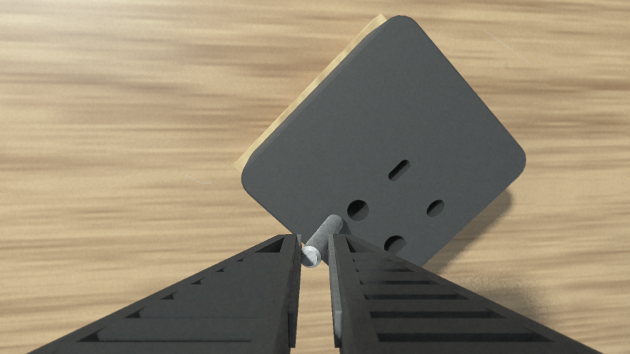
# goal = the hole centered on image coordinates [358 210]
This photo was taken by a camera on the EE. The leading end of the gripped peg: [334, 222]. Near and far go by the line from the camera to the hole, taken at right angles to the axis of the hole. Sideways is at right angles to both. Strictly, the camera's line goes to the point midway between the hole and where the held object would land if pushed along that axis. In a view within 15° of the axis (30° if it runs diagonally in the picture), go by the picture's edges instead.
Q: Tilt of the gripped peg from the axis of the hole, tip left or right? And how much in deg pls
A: Right, 15°
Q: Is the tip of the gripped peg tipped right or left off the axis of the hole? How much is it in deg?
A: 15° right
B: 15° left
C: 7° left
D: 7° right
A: A
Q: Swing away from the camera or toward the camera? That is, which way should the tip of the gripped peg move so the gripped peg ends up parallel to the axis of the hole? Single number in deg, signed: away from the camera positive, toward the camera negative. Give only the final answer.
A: -13
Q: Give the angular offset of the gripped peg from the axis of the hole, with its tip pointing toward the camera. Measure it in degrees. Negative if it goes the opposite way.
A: -13
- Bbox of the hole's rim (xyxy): [347, 199, 369, 221]
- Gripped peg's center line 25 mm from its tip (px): [312, 252]
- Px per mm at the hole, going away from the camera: 3.3
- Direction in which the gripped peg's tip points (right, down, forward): [0.24, -0.14, 0.96]
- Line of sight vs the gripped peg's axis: 19°
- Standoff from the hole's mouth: 2.0 mm
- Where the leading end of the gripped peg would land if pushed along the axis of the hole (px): [333, 219]
